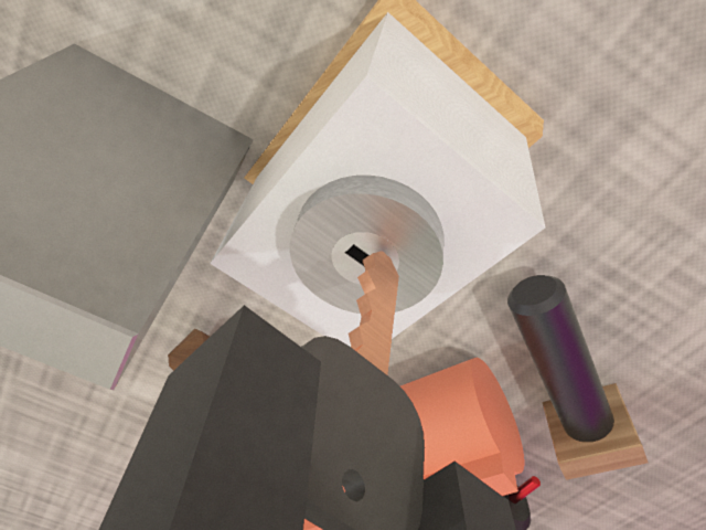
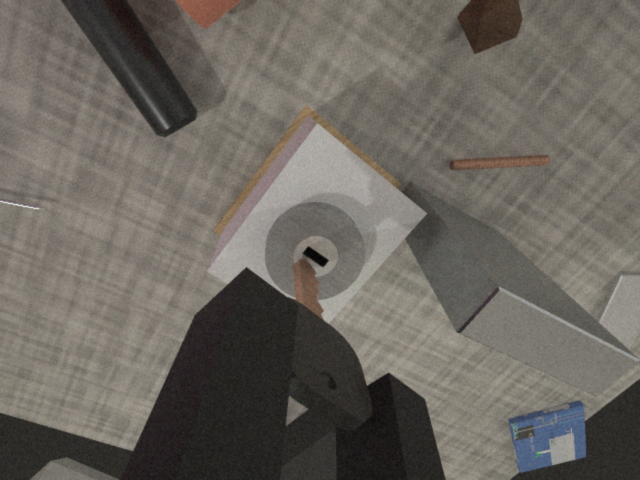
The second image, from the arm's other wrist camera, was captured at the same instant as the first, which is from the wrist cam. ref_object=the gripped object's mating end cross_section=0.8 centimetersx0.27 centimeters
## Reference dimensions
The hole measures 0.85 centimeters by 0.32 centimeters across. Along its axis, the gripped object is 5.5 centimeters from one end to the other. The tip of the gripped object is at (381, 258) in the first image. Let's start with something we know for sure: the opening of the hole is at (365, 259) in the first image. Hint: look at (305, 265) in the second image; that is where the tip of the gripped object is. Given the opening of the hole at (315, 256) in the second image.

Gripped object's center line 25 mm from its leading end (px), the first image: (366, 350)
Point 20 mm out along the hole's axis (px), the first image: (350, 330)
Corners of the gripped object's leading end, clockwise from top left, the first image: (372, 257), (382, 250), (390, 258), (381, 265)
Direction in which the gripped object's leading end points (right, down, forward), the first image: [0.14, -0.61, 0.78]
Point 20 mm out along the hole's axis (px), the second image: (323, 288)
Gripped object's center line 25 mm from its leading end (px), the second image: (311, 311)
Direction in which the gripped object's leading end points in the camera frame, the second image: [-0.10, -0.40, 0.91]
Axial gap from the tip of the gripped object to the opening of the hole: 1.5 mm
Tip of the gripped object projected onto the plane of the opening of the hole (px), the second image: (304, 263)
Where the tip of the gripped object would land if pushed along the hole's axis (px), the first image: (382, 253)
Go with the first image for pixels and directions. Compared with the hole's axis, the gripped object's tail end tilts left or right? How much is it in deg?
0 degrees
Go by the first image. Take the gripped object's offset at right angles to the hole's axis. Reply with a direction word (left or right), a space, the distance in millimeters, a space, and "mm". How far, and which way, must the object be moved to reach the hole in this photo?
left 3.2 mm
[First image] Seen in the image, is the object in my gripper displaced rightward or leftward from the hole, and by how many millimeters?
Rightward, 3.2 mm
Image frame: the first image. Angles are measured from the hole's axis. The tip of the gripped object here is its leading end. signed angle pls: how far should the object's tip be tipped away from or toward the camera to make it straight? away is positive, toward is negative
-2°
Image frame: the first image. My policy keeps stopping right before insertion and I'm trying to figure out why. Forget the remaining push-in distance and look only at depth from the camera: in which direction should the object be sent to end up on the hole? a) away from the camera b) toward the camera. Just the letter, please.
a
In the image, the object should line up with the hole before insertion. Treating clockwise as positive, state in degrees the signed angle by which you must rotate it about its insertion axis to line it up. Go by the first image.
-5°
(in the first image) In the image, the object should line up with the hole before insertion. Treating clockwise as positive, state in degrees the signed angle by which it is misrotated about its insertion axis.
+5°
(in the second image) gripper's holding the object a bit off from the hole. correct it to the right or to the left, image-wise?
to the right
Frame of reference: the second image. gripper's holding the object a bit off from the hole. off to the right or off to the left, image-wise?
to the left
